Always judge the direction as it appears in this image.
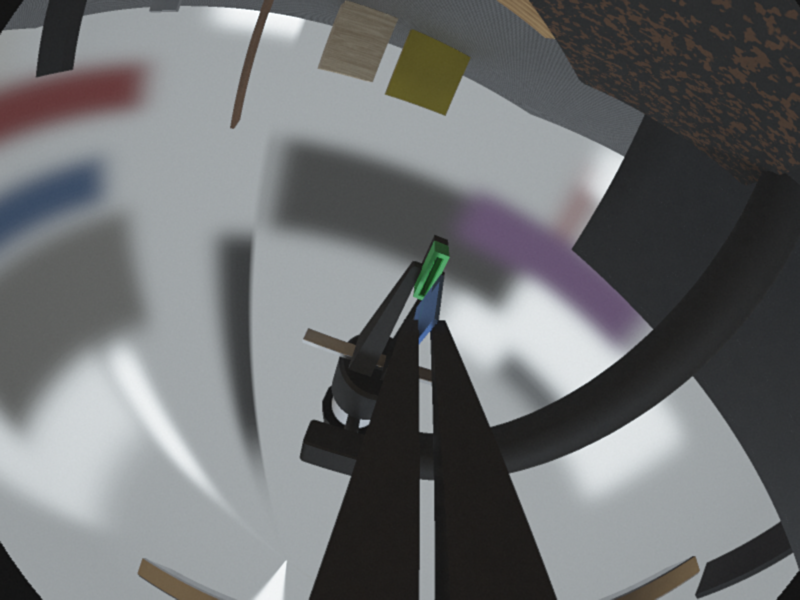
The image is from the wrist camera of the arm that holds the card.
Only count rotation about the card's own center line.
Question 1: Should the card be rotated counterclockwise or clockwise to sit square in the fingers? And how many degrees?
27° counterclockwise

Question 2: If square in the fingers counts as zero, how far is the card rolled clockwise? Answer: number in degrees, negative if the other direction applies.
27

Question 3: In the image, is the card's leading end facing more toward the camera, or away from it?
away
